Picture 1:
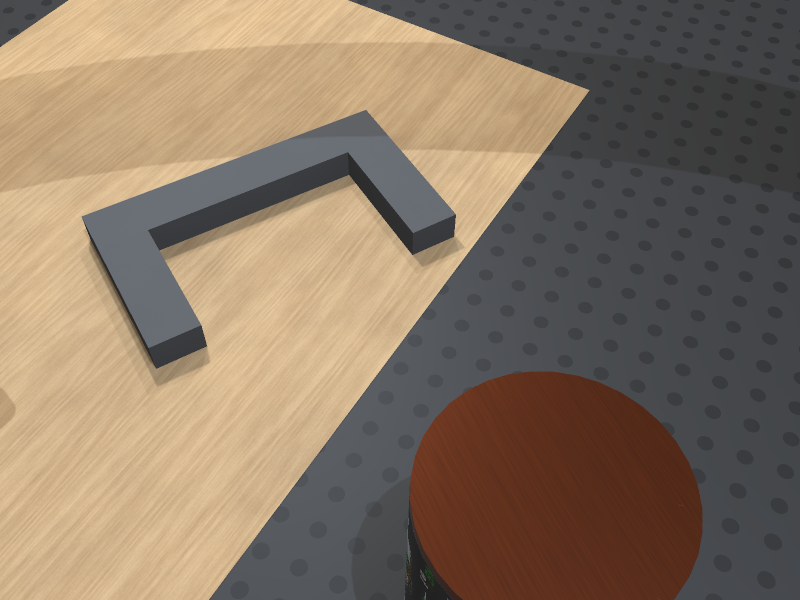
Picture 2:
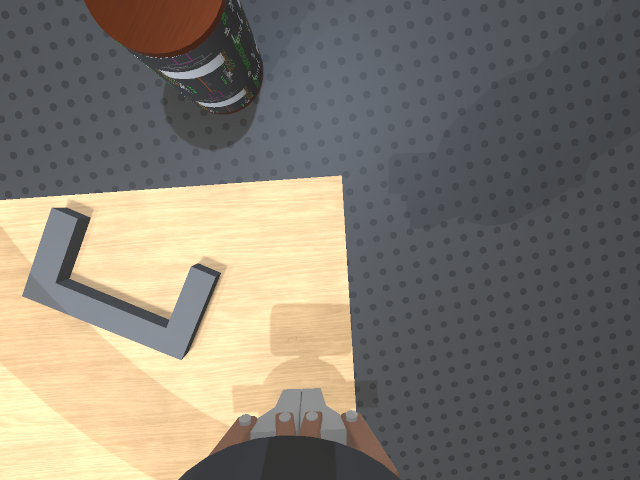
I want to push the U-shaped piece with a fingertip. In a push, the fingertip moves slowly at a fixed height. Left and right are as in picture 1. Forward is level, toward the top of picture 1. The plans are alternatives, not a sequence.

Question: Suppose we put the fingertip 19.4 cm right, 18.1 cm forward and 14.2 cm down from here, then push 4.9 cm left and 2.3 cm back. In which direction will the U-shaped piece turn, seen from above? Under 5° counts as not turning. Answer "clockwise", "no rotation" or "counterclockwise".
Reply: no rotation

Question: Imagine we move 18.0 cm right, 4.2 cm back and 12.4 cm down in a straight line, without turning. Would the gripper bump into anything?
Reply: Yes

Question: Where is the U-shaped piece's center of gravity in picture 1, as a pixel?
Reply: (260, 211)

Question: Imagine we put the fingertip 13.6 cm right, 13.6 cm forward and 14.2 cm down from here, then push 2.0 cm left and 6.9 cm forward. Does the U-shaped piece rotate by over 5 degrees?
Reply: Yes

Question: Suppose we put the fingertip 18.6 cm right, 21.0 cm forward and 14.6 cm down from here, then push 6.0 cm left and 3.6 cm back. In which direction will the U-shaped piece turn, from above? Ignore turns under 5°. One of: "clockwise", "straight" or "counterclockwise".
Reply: counterclockwise

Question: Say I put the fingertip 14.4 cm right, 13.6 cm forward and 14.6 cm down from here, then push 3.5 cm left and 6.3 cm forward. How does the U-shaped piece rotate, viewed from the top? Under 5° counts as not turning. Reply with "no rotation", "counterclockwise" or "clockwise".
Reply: counterclockwise
